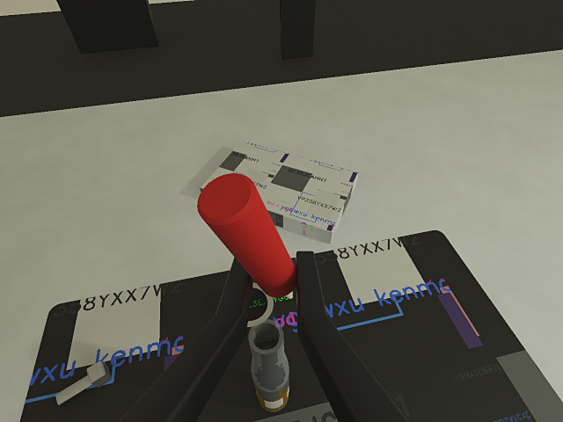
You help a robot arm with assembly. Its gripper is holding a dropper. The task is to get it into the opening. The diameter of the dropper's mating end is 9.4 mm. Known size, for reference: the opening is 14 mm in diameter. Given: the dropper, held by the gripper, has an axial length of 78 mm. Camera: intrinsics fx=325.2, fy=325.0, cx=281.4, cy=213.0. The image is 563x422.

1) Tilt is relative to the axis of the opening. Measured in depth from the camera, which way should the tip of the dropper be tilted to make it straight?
Toward the camera
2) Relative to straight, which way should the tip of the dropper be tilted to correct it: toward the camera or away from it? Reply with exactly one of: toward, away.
toward
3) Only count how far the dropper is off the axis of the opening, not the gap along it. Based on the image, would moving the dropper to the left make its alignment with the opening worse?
No
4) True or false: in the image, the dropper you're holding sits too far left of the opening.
False
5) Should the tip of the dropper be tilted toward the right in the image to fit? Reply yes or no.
no
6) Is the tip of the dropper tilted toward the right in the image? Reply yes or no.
yes
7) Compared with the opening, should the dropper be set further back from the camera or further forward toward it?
Further forward
